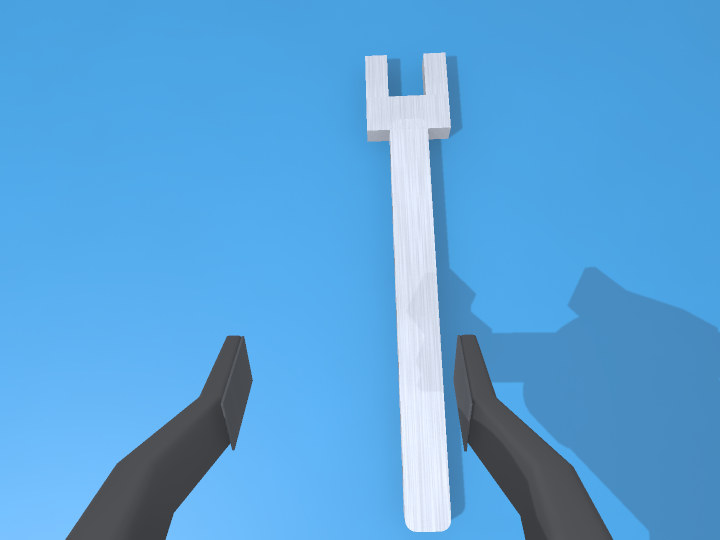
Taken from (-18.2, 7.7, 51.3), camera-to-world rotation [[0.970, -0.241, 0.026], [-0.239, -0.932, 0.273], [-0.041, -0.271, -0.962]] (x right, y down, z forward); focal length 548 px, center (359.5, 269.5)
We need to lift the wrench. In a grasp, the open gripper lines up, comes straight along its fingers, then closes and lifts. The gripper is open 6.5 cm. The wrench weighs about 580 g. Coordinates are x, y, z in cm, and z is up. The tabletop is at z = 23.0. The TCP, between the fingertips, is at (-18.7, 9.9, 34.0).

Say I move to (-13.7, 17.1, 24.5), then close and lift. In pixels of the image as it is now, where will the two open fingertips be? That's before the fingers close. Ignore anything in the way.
(358, 220) and (484, 219)

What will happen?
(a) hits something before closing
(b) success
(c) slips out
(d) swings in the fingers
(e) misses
b
